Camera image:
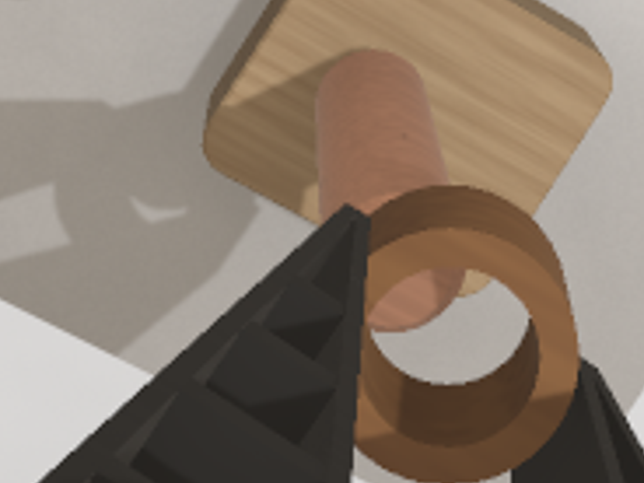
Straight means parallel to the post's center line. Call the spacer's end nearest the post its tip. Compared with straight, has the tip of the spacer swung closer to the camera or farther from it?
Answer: farther

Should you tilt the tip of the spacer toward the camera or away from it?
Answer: toward

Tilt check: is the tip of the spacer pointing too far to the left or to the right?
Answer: right

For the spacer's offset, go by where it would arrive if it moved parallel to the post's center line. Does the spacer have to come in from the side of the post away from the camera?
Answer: Yes

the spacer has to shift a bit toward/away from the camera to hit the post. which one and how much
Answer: toward, 1 mm

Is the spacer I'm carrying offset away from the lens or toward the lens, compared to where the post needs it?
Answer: It's offset away from the lens.

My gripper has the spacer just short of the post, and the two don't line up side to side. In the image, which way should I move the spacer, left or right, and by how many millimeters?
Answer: Left, 5 mm

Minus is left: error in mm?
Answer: 5 mm
